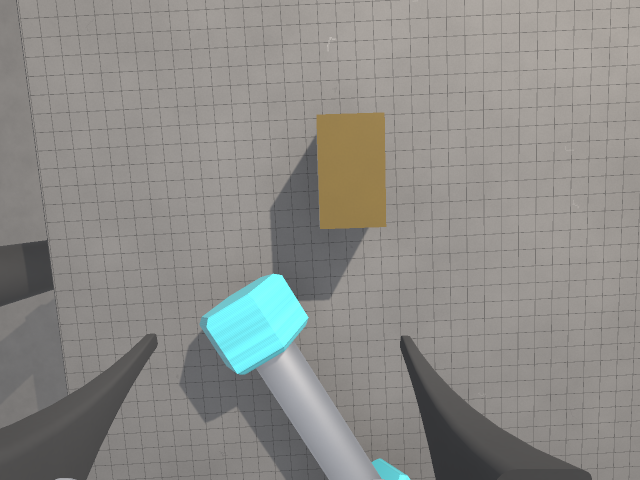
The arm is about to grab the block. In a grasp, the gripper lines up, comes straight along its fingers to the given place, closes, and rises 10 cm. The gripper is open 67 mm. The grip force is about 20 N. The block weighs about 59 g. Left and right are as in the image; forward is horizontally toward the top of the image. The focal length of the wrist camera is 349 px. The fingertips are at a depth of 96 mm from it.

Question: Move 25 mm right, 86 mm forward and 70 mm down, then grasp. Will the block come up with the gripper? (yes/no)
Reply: no

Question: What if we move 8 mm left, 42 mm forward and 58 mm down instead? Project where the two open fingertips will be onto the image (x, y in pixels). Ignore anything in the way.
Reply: [195, 193] and [350, 195]

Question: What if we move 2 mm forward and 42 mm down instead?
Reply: [205, 292] and [375, 294]
